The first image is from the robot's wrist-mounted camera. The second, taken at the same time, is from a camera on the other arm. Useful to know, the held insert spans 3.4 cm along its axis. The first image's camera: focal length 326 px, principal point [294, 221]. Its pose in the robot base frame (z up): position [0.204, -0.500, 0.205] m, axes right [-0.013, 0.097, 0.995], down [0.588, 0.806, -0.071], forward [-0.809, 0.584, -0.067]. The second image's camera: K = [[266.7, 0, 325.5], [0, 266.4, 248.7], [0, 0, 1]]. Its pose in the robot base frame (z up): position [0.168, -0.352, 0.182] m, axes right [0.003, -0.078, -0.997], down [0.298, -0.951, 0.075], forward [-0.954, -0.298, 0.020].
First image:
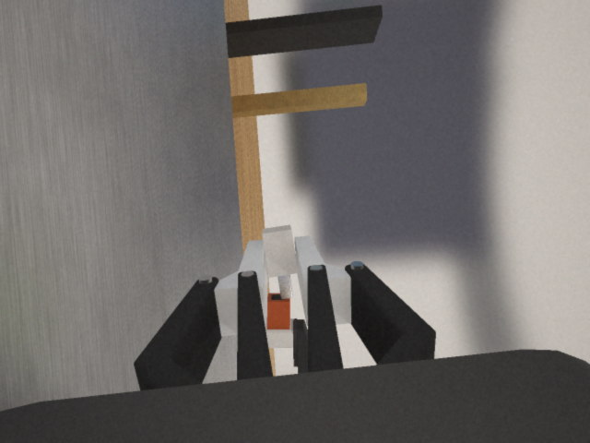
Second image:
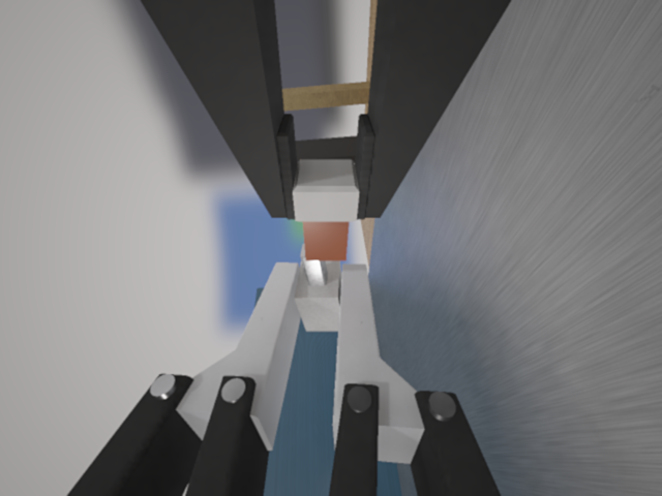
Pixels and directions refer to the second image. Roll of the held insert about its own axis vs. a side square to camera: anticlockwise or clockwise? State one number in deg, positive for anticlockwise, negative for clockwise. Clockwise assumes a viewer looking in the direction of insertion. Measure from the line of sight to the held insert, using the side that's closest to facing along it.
16
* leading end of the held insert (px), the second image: [311, 249]
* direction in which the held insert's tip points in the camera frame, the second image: [-0.13, -0.70, -0.70]
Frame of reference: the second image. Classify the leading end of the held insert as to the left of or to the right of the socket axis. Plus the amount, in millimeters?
left, 4.3 mm
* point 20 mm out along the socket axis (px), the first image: [277, 258]
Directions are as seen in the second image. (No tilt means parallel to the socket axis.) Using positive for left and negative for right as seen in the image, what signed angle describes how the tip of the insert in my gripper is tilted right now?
7°
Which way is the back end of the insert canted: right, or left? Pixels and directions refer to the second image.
It's canted right.
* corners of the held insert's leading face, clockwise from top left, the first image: [280, 295], [292, 293], [293, 297], [281, 299]
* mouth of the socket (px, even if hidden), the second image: [325, 247]
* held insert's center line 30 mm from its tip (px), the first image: [278, 238]
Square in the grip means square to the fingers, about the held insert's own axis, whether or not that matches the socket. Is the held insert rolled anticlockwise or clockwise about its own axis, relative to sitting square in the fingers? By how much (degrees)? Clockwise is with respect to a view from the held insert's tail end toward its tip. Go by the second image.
0°
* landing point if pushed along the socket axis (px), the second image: [311, 248]
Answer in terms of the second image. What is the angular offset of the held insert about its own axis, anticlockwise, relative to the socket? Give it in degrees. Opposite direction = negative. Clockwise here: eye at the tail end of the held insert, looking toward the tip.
4
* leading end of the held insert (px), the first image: [287, 296]
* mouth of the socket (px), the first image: [278, 297]
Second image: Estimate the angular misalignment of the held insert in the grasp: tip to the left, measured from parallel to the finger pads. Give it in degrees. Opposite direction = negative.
4
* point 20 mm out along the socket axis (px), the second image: [325, 288]
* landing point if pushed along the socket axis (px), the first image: [287, 297]
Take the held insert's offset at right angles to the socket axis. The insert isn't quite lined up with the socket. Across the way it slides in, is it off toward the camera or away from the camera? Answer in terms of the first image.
toward
